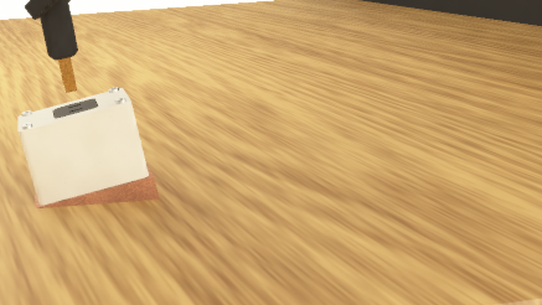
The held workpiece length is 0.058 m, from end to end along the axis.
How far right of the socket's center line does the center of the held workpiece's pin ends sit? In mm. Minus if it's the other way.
0
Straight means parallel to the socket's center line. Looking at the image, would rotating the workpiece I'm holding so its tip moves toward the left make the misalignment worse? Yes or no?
Yes
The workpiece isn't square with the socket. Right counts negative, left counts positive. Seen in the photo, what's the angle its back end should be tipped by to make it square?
3°
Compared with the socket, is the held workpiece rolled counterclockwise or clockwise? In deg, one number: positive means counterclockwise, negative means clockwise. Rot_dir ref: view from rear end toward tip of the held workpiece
1
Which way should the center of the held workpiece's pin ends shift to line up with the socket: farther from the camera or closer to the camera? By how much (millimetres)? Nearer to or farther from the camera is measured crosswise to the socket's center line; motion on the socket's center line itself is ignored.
Hard to tell from this view: somewhere between 5 mm farther and 21 mm farther. A closer look or another angle would help.
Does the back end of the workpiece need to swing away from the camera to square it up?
Yes
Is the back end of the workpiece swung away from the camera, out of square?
No
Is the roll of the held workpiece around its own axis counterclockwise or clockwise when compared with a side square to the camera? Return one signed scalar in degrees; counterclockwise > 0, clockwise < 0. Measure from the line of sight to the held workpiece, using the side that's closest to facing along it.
3
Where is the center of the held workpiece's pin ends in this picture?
[70, 88]
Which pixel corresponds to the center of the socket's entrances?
[75, 108]
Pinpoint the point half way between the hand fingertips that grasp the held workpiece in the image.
[43, 7]
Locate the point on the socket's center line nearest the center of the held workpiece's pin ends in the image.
[69, 86]
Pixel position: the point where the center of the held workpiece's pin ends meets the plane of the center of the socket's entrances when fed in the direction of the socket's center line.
[76, 110]
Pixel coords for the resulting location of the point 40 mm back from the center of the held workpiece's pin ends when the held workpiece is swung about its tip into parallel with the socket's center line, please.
[50, 13]
